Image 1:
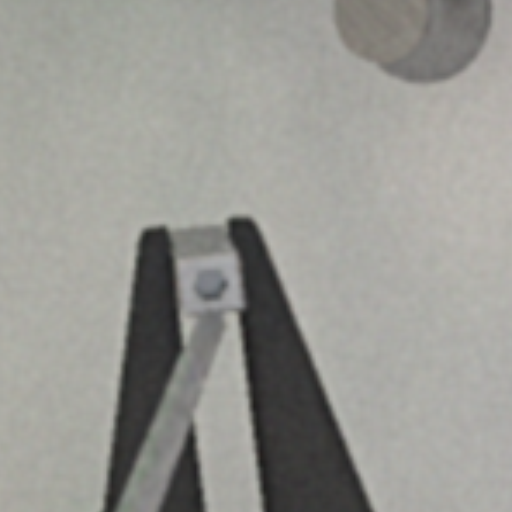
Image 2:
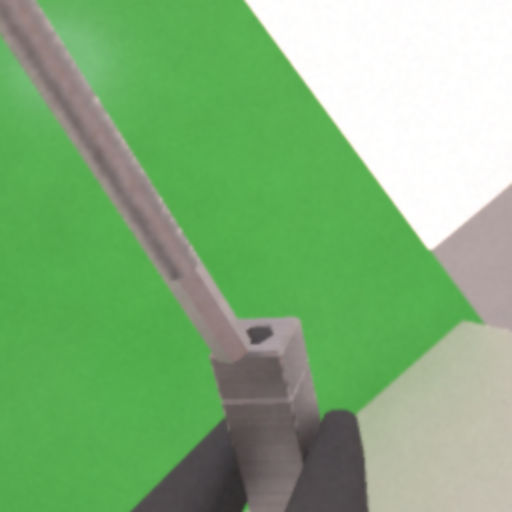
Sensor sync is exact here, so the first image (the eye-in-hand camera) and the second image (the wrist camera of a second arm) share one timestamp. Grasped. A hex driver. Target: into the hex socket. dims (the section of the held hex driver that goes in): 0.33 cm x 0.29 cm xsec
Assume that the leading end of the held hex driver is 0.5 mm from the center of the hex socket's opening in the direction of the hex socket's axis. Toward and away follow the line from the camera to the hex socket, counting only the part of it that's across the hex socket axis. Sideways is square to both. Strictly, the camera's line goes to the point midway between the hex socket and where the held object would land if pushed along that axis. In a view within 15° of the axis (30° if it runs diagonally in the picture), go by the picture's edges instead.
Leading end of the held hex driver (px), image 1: [212, 321]
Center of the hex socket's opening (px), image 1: [210, 285]
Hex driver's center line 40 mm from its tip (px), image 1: [149, 480]
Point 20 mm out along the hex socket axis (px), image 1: [223, 319]
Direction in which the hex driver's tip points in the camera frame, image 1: [0.06, -0.46, 0.89]
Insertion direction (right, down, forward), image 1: [-0.15, -0.29, 0.95]
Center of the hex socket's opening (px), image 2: [254, 334]
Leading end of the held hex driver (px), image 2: [236, 352]
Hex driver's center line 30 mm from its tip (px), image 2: [47, 63]
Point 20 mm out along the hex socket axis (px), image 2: [208, 135]
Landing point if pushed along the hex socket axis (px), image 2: [237, 357]
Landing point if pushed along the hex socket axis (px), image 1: [211, 320]
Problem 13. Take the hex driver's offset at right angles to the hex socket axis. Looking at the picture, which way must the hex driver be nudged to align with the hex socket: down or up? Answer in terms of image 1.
Up
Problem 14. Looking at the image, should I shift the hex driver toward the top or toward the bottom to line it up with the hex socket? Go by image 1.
Shift it toward the top of the image.
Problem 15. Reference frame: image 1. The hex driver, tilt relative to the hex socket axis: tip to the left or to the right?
Right
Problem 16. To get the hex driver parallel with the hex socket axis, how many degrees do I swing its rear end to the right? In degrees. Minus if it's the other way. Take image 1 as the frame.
+12
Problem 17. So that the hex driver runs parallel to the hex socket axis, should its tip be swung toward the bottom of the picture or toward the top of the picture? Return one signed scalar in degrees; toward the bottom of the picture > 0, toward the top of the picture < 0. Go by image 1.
+10
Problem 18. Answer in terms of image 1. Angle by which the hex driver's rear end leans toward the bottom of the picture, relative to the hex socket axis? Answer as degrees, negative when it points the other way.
+10
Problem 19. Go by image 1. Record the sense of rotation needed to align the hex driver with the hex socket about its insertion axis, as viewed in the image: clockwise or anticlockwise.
anticlockwise
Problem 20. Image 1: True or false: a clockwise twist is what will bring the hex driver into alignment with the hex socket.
False
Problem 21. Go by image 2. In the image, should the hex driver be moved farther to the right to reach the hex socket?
Yes
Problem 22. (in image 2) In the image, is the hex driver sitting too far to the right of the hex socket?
No
